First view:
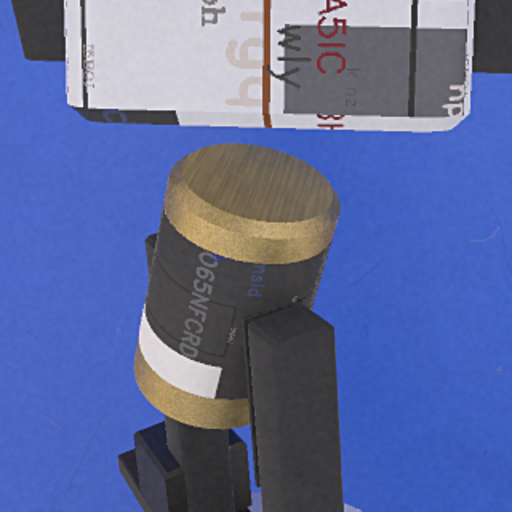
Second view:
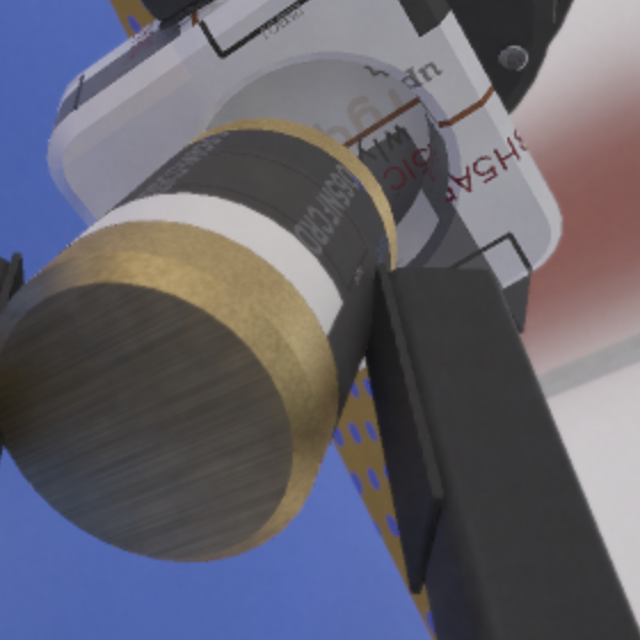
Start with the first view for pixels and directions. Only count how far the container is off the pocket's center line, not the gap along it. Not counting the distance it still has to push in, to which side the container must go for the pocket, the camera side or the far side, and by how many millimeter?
To the camera side, 7.3 mm.

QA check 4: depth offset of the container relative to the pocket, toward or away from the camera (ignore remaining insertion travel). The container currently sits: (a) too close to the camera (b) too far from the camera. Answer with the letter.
b

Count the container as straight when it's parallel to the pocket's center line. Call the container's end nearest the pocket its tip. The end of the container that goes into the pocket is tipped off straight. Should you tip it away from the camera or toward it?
away

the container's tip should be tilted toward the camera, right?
no

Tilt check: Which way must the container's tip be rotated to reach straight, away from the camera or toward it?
The tip must be rotated 17° away from the camera.

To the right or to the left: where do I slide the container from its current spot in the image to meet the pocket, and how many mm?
To the right, 3.6 mm

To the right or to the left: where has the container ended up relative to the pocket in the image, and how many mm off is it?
To the left, 3.6 mm

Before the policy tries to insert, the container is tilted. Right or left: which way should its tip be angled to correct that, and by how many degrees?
Left, 12 degrees

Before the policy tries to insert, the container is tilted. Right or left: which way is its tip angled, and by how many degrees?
Right, 12 degrees
